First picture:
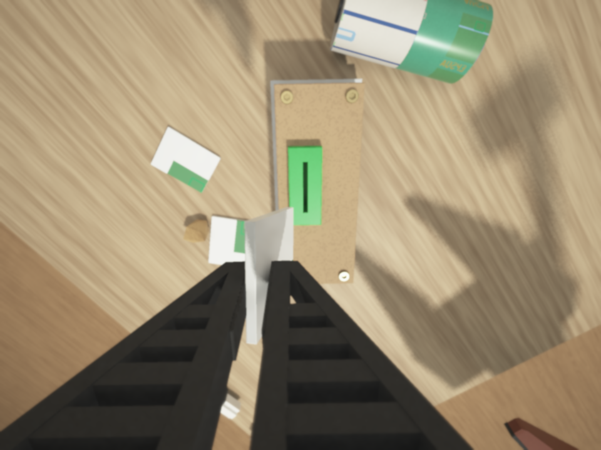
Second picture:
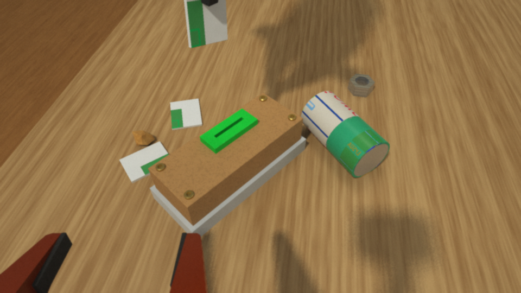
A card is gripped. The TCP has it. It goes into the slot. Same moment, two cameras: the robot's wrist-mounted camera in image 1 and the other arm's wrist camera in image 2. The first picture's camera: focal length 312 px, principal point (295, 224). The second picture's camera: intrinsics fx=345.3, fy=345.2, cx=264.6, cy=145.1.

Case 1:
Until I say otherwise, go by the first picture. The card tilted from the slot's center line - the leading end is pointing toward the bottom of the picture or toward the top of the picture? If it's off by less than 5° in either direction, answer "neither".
Down
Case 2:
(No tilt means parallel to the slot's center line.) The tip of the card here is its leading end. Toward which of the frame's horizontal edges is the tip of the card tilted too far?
Toward the bottom edge
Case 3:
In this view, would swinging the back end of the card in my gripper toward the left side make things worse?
Yes
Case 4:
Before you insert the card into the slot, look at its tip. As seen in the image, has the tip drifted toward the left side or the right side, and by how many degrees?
The right side, 13 degrees
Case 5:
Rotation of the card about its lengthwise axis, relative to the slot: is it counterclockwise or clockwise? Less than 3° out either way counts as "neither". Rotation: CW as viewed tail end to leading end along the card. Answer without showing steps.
neither
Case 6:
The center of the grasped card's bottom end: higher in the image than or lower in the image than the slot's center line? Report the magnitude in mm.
2.7 mm lower
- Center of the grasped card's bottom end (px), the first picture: (289, 248)
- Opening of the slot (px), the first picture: (305, 188)
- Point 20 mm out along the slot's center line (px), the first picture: (307, 200)
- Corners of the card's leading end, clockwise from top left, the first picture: (286, 207), (293, 207), (292, 289), (286, 288)
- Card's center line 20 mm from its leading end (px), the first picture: (269, 267)
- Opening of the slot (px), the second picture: (229, 127)
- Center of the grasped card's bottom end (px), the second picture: (209, 43)
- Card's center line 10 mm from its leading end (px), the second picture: (207, 23)
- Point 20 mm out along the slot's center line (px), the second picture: (226, 104)
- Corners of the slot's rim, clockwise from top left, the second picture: (213, 135), (241, 117), (244, 118), (216, 137)
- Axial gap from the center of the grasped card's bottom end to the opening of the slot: 60.3 mm
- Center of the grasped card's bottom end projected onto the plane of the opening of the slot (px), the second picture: (219, 124)
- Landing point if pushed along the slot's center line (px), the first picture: (291, 193)
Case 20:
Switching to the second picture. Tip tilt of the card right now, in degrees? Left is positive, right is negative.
+3°
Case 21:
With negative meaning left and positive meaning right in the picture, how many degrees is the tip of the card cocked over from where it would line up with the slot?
-3°
